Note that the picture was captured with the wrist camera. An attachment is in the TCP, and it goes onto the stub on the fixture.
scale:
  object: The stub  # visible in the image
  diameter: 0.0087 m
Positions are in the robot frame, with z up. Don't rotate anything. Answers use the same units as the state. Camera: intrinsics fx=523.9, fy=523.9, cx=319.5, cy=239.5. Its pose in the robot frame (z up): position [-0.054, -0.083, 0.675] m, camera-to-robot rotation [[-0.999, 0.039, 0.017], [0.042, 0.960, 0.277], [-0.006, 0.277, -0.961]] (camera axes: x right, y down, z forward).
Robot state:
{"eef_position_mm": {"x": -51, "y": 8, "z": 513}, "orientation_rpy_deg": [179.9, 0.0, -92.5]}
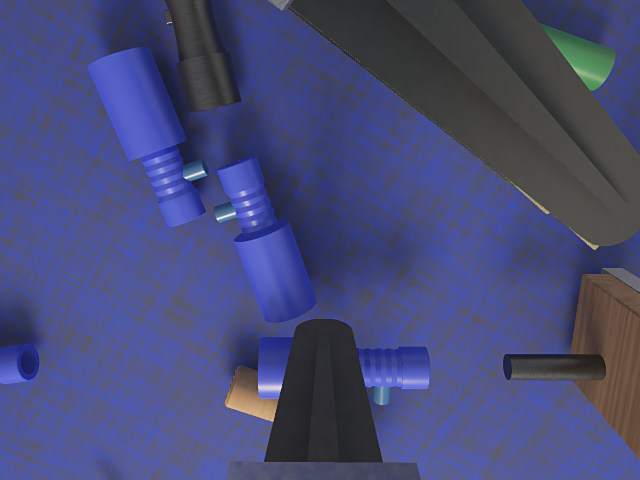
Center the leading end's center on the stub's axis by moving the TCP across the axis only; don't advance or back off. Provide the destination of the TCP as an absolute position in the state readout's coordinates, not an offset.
{"x": -51, "y": 8, "z": 513}
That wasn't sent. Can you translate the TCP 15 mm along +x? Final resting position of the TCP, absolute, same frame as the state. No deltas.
{"x": -36, "y": 8, "z": 513}
